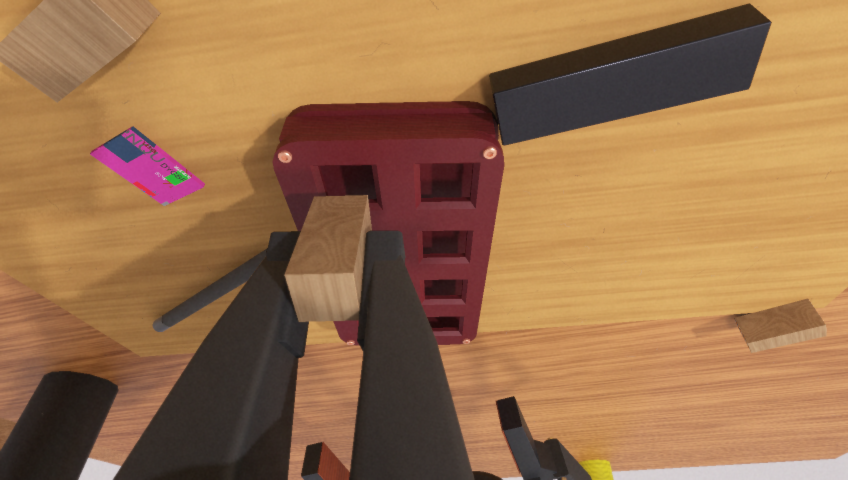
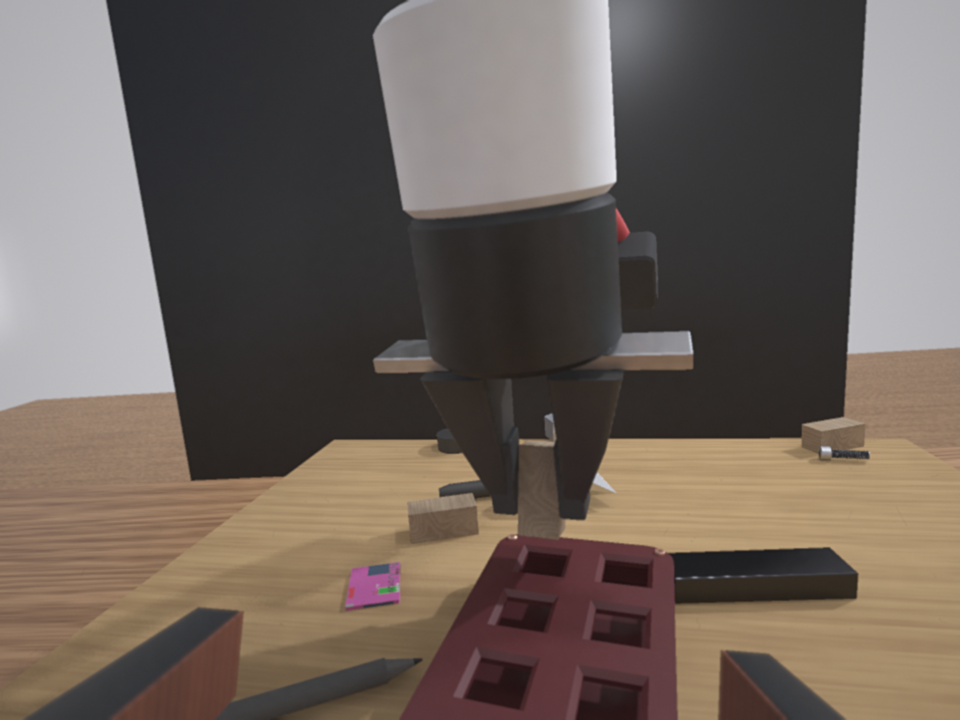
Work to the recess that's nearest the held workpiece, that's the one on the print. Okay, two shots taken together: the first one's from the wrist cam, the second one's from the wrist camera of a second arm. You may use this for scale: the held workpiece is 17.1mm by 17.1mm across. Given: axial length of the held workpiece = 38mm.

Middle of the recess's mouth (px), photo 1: (348, 189)
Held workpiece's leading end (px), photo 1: (344, 217)
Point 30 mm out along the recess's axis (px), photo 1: (337, 257)
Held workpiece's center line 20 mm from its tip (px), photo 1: (335, 255)
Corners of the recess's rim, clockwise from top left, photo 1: (317, 170), (371, 169), (377, 206), (327, 207)
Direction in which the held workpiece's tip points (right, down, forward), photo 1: [-0.01, -0.60, 0.80]
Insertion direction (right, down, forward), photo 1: [0.00, -0.77, 0.63]
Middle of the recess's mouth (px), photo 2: (543, 560)
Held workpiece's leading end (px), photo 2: (542, 532)
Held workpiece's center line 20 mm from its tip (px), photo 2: (542, 485)
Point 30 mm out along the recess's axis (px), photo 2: (539, 495)
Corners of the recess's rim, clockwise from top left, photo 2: (527, 547), (567, 551), (560, 574), (517, 569)
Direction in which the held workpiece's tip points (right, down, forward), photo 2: [-0.02, 1.00, -0.04]
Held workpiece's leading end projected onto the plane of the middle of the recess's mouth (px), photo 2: (543, 560)
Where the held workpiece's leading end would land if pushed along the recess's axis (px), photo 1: (349, 189)
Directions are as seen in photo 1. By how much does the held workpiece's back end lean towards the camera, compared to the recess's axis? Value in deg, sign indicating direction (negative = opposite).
13.6
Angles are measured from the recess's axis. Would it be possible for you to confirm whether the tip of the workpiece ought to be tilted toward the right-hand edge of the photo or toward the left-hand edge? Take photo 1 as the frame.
It ought to be tilted toward the left-hand edge.
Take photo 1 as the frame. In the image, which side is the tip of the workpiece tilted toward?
Right
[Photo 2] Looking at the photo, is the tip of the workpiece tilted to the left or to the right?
To the left.
